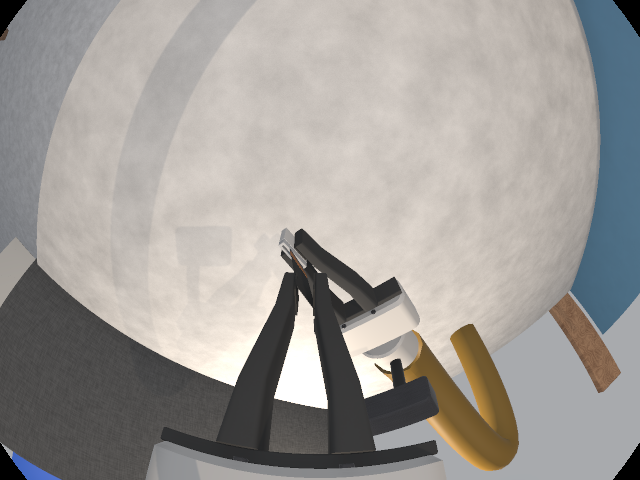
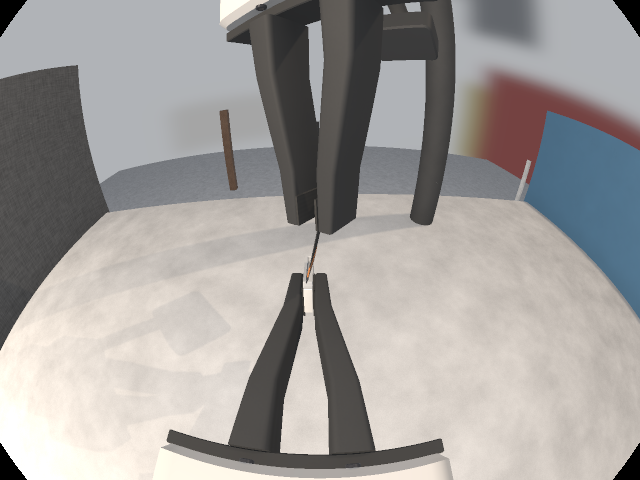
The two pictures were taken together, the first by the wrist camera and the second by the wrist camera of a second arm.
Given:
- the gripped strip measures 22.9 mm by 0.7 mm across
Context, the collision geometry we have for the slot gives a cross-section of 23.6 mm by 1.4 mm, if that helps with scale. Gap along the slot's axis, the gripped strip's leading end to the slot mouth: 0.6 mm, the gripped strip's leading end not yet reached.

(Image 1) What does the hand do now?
Tilt the gripped strip's back end 8° left and 8° farther from the camera, pivoting on its tip. Roll it 8° counterclockwise, as seen from its back end. Shift the gripped strip 4.2 mm left and 2.9 mm closer to the camera. Then guide it straight in.

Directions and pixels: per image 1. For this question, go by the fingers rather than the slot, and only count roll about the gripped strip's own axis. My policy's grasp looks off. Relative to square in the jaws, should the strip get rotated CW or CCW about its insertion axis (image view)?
CW

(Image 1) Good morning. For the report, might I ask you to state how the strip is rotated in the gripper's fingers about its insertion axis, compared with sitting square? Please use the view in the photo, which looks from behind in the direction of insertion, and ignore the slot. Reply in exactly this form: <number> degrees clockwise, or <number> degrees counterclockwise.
29 degrees counterclockwise
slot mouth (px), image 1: (292, 256)
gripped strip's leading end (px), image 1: (297, 260)
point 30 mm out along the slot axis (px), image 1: (289, 282)
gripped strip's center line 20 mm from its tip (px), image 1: (301, 274)
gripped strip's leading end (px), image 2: (310, 271)
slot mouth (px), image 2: (308, 267)
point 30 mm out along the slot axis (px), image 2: (307, 218)
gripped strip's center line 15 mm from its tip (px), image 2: (315, 248)
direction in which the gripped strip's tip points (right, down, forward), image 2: [-0.19, 0.87, 0.46]
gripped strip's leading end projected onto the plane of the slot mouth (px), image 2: (310, 272)
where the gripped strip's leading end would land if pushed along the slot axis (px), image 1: (298, 260)
